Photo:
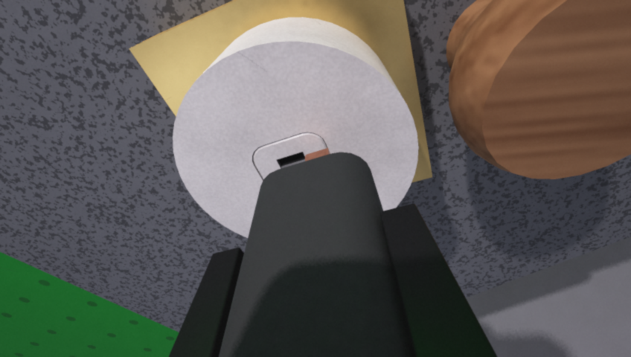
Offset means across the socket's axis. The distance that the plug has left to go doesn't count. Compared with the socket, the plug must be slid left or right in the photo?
Left

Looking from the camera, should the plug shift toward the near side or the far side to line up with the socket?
Far side

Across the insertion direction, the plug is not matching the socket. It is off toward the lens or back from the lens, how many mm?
Toward the lens, 4.3 mm.

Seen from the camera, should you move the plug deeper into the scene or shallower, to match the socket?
Deeper
